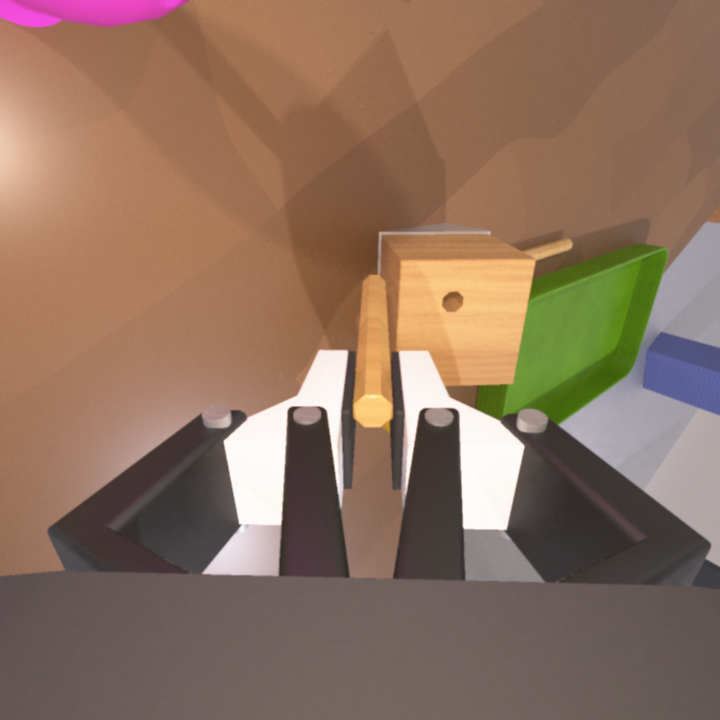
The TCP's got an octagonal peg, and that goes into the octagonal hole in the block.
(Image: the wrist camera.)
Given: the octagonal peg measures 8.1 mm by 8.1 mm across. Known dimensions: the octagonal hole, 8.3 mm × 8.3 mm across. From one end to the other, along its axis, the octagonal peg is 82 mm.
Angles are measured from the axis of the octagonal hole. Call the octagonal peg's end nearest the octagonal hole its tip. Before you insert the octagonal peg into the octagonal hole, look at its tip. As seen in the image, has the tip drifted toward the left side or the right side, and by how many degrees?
The right side, 7 degrees
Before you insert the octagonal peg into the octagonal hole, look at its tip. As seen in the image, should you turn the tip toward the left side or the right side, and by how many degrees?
The left side, 7 degrees
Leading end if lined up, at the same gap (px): [455, 305]
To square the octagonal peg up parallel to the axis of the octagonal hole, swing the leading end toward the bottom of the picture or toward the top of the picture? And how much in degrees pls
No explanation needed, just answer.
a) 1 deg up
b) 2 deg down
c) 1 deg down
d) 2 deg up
b
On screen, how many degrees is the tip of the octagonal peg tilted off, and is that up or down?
2°, up
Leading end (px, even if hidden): [374, 285]
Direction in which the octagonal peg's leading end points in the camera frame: [0.03, -0.47, 0.88]
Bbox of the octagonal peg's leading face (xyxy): [364, 275, 383, 294]
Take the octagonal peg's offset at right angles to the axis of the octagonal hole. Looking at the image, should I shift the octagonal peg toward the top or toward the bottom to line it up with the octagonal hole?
Shift it toward the bottom of the image.
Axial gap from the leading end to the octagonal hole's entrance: 4 mm
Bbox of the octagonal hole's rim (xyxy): [442, 291, 463, 312]
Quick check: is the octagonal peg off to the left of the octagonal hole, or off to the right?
It's off to the left.
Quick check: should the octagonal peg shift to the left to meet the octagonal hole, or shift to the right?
It should shift to the right.
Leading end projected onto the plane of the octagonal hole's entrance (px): [372, 282]
